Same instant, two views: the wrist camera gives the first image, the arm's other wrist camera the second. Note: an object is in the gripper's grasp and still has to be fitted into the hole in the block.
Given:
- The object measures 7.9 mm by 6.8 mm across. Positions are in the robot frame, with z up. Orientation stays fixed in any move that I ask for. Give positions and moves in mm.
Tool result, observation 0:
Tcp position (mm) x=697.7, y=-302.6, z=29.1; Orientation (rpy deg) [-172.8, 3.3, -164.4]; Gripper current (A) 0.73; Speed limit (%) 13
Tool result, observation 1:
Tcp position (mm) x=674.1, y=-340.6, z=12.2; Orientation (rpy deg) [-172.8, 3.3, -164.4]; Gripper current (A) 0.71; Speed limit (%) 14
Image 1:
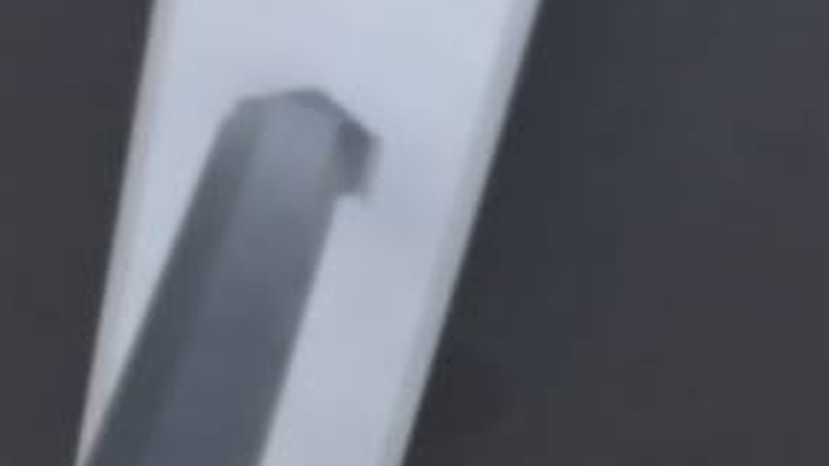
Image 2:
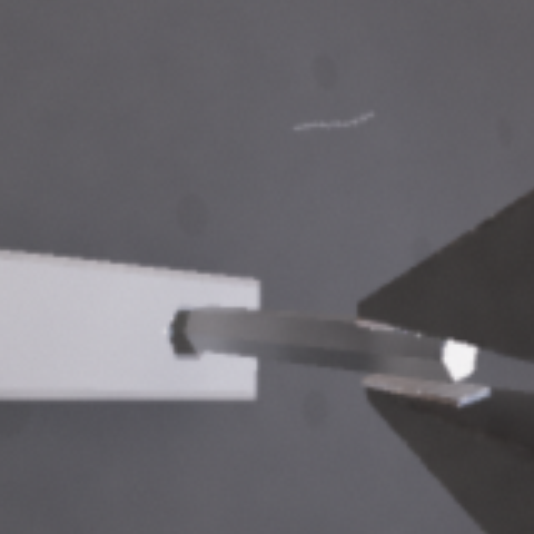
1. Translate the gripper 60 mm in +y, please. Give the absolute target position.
x=674.1, y=-280.6, z=12.2
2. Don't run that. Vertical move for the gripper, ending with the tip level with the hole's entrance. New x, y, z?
x=674.1, y=-340.6, z=11.1
